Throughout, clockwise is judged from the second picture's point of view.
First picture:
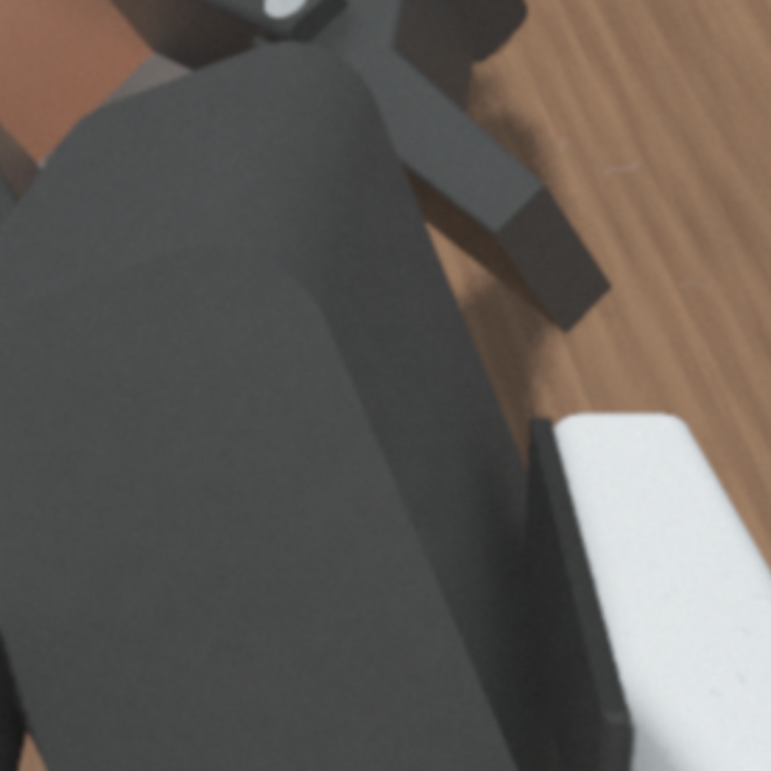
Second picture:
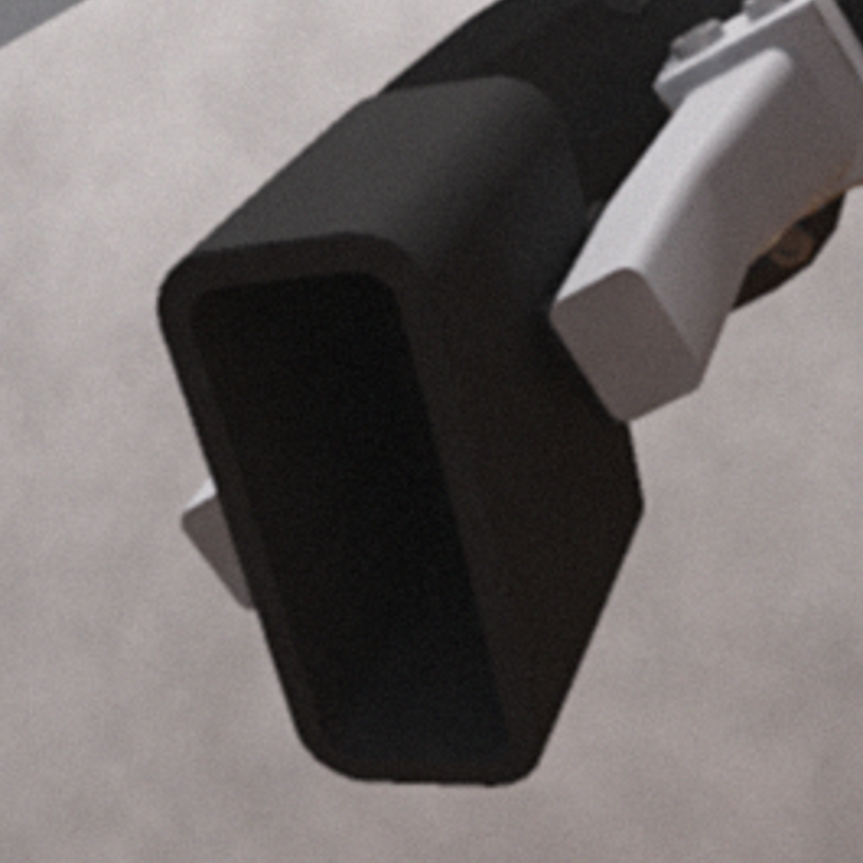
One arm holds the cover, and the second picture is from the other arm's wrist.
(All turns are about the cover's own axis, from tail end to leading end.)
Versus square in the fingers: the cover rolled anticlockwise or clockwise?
Clockwise
